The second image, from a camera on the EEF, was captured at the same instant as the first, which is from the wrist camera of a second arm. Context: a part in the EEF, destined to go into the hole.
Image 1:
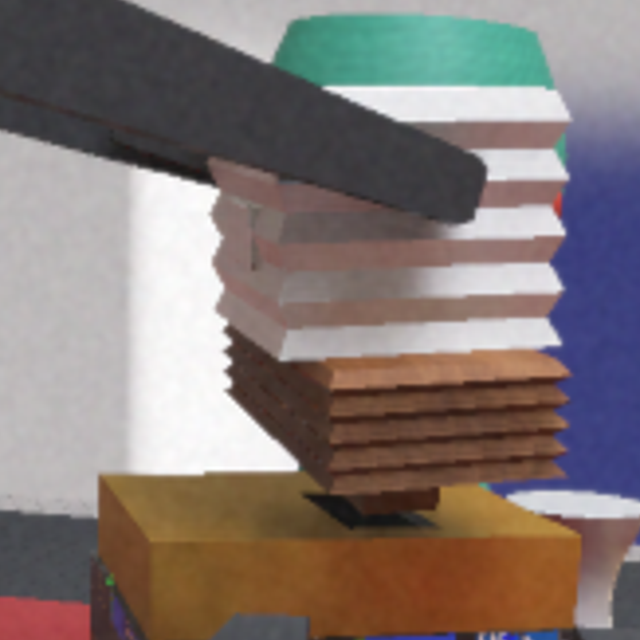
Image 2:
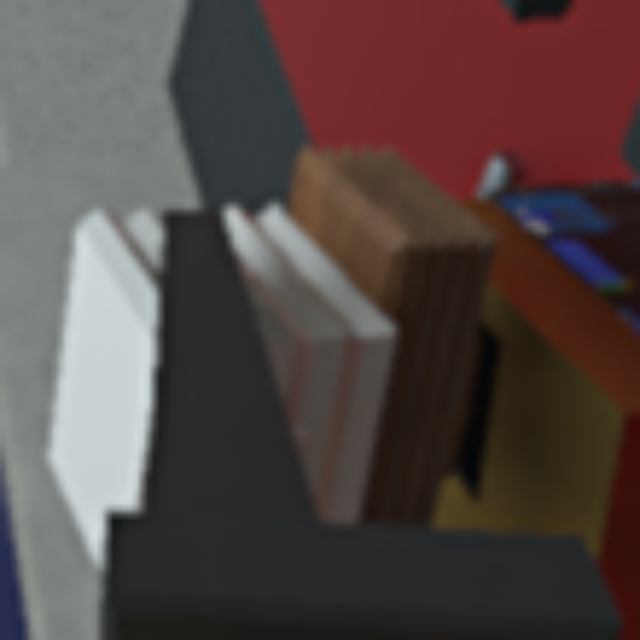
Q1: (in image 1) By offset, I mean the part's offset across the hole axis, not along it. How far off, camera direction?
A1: 2 mm too close to the camera.
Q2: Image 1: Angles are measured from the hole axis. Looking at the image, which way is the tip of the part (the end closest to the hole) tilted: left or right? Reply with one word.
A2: right
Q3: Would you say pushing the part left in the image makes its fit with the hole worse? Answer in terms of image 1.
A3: No
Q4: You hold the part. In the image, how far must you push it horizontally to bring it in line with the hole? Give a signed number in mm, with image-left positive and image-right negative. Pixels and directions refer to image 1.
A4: +1 mm
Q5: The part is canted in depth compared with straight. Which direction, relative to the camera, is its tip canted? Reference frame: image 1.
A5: Away from the camera
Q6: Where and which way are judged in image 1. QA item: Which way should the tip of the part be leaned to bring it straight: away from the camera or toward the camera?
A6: The tip should be leaned 6° toward the camera.
